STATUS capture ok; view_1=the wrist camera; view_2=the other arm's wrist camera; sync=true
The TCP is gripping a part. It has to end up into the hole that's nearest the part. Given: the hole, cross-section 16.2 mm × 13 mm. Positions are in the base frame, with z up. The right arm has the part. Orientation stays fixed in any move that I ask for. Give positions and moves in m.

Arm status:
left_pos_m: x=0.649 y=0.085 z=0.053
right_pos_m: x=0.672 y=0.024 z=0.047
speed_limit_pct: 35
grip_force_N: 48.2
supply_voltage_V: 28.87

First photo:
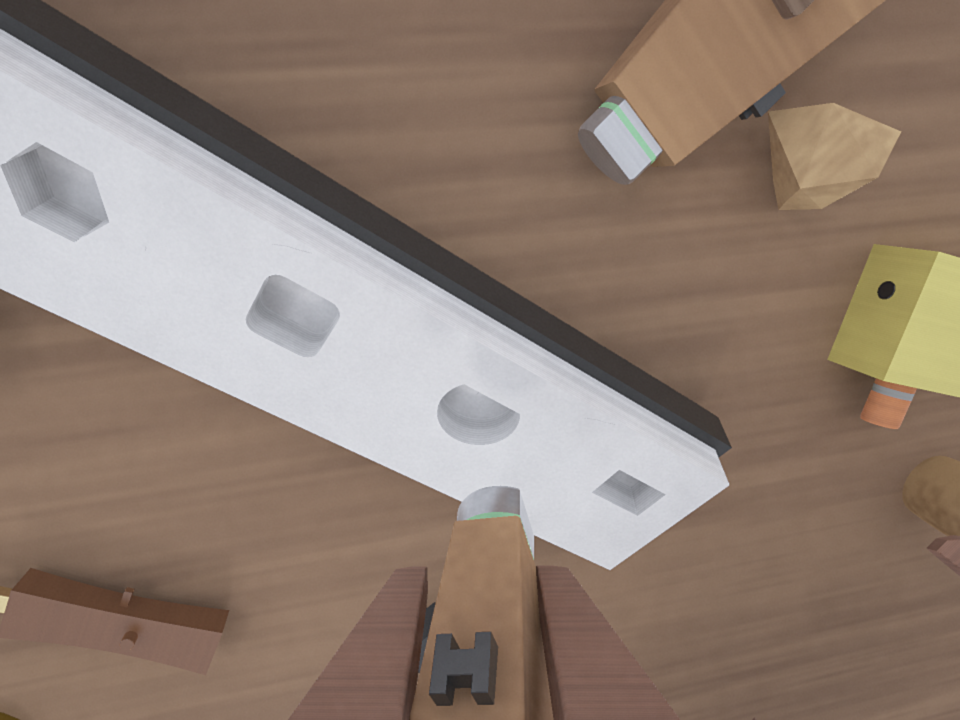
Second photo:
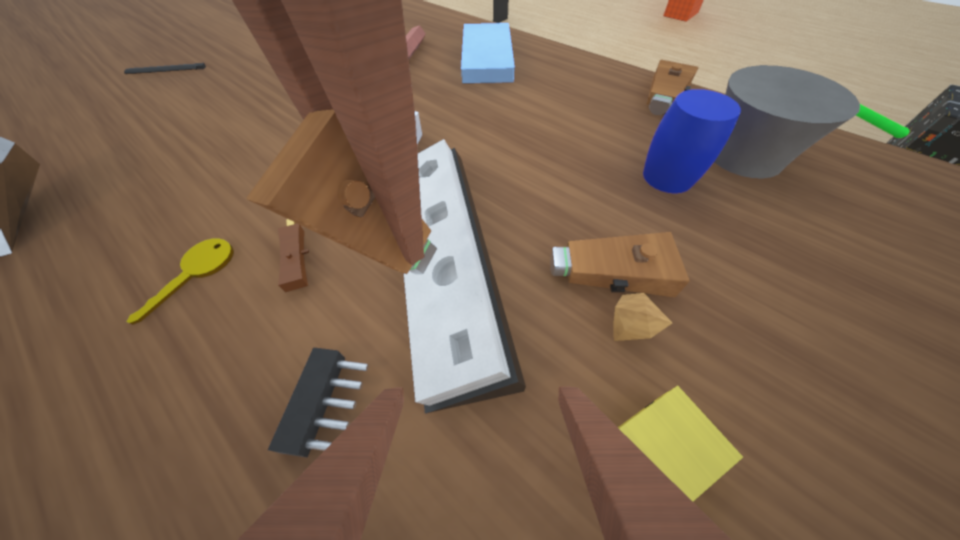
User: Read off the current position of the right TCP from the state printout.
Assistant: x=0.672 y=0.024 z=0.047

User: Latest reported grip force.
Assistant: 48.2 N
